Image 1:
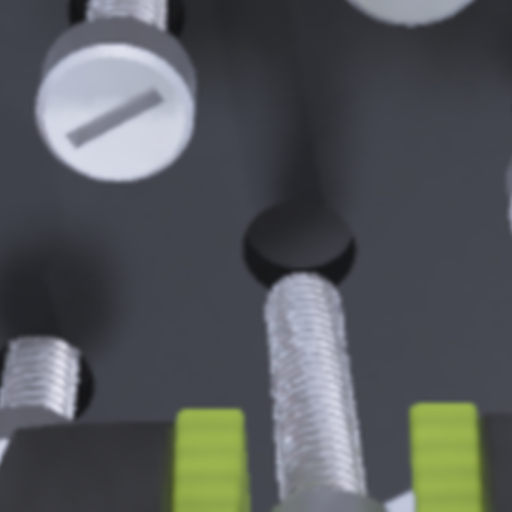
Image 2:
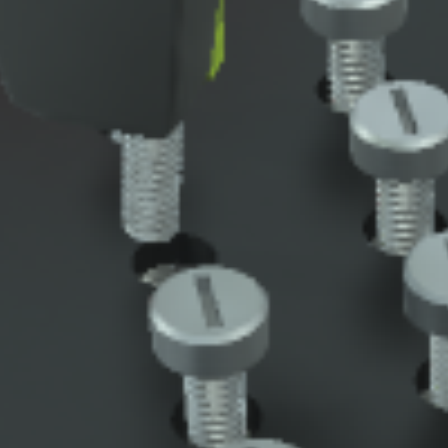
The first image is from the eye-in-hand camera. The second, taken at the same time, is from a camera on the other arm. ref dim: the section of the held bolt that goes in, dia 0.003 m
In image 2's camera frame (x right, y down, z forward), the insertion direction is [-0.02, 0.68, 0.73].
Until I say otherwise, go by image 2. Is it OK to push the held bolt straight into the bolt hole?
No. Swing the held bolt's rear end 4° to the left and 5° away from the viewer, pivoting on its tip. Shift the held bolt 1 mm to the right. Then push it straight in.
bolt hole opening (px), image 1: [299, 249]
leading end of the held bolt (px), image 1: [303, 305]
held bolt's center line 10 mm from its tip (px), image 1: [317, 444]
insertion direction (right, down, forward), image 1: [0.07, -0.37, 0.93]
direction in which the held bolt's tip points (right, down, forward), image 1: [0.02, -0.28, 0.96]
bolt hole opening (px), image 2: [174, 260]
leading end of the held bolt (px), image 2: [151, 224]
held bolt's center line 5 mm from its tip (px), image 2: [151, 153]
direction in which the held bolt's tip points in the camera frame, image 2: [-0.09, 0.62, 0.78]
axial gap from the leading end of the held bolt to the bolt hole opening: 2 mm
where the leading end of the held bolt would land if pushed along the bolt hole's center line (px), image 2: [154, 258]
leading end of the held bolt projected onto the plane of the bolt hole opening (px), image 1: [303, 272]
